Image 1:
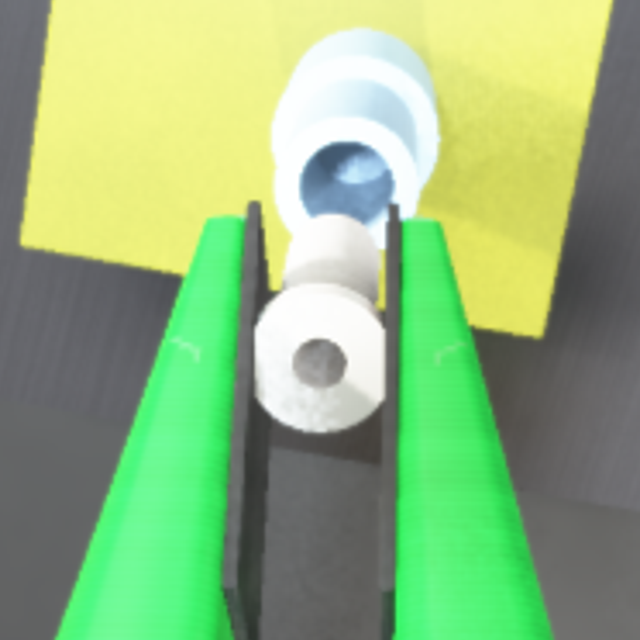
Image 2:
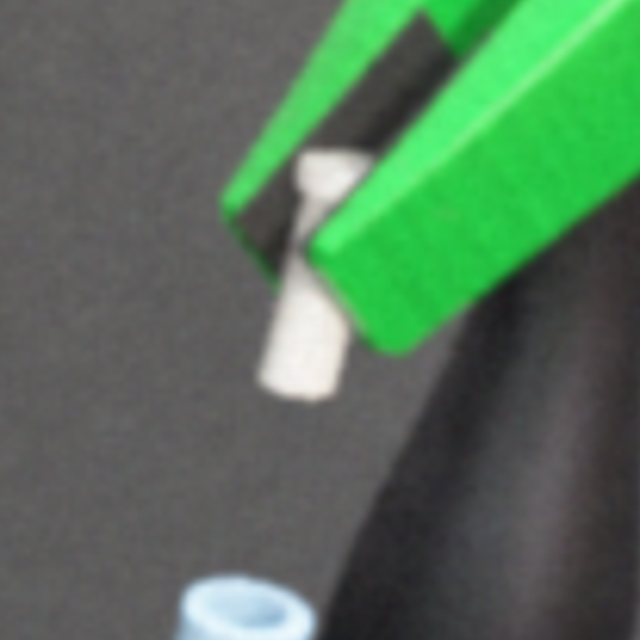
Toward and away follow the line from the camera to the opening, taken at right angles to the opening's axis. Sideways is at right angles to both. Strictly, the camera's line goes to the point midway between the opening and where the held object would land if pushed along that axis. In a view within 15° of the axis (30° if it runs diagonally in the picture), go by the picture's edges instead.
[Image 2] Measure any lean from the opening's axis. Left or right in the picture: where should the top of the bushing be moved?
Left
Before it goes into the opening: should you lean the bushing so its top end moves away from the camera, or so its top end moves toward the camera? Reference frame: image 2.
toward
